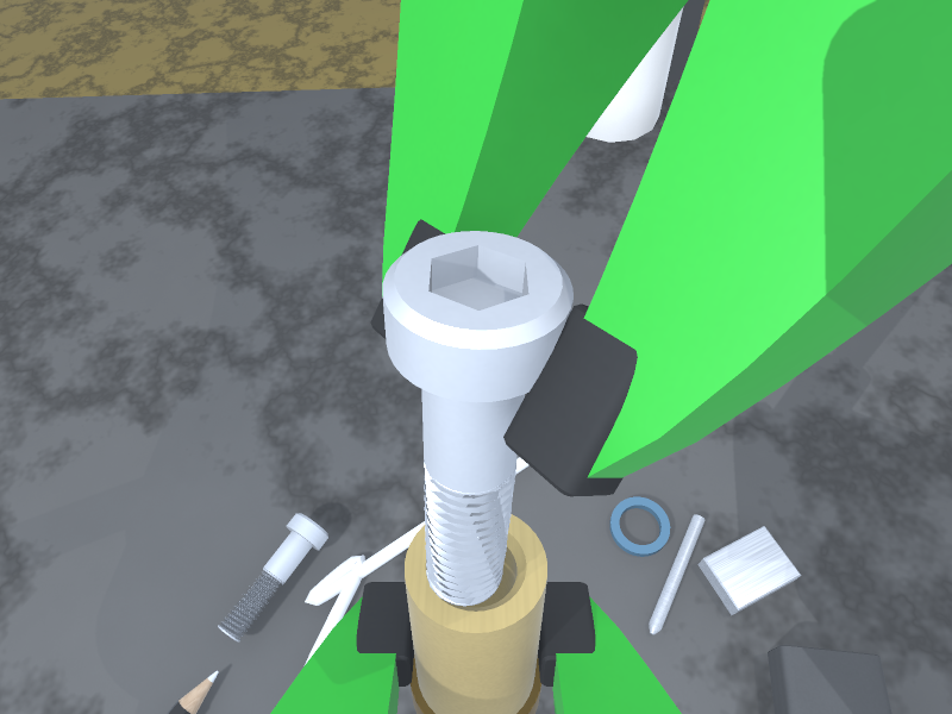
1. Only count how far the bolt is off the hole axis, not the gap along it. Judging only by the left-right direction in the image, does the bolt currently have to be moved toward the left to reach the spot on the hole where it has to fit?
No
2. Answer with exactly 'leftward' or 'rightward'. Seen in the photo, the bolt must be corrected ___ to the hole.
rightward
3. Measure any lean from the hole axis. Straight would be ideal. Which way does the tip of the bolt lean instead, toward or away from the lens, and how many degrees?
Away from the lens, 3°
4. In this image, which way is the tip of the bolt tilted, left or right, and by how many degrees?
Left, 2 degrees
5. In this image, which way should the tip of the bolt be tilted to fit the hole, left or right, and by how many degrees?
Right, 2 degrees
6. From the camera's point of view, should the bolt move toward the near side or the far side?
Toward the far side.
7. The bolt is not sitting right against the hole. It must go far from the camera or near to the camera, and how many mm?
Far from the camera, by 1.6 mm.
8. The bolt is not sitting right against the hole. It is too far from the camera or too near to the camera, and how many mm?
Too near to the camera, by 1.6 mm.
